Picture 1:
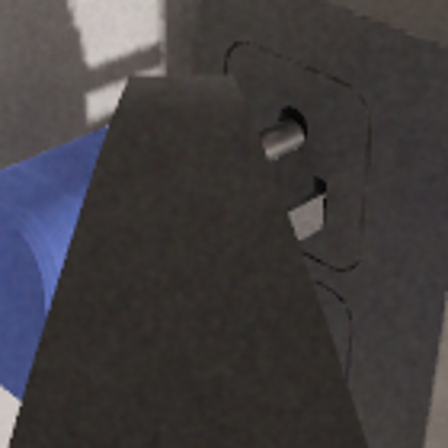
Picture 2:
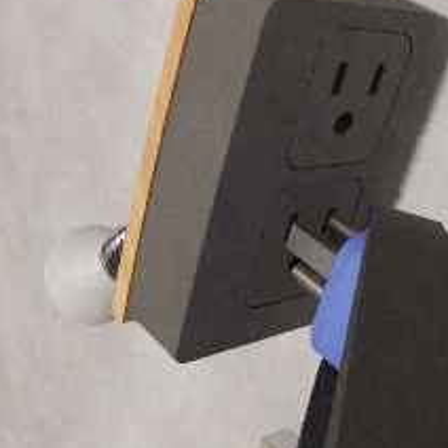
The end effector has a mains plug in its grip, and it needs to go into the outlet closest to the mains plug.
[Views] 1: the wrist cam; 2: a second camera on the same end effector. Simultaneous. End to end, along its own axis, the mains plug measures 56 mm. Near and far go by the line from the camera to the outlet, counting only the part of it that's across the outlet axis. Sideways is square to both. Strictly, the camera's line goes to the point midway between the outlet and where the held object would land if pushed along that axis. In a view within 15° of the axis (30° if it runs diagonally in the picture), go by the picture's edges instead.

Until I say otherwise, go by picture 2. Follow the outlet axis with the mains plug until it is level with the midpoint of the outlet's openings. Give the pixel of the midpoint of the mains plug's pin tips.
[298, 244]
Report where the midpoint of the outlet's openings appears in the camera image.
[304, 242]
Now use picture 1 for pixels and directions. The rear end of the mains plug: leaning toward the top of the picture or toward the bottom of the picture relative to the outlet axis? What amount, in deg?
0 degrees
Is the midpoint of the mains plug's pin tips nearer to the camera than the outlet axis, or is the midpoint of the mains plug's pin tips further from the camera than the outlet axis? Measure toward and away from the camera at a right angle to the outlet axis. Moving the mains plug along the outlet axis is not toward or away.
nearer
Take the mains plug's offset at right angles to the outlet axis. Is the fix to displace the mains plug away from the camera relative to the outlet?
Yes
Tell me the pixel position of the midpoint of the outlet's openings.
[291, 157]
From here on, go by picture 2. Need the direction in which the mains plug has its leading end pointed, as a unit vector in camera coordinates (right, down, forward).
[-0.70, -0.52, 0.48]
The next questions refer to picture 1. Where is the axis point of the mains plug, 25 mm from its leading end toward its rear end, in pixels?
[176, 222]
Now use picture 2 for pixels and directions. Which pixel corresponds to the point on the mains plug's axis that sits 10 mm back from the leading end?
[332, 270]
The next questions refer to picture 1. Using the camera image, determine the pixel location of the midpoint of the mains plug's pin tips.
[292, 165]
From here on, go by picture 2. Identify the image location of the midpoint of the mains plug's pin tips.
[303, 248]
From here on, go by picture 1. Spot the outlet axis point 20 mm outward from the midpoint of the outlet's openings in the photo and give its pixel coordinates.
[201, 200]
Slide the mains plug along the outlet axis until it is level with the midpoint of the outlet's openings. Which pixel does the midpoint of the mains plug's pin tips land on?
[301, 161]
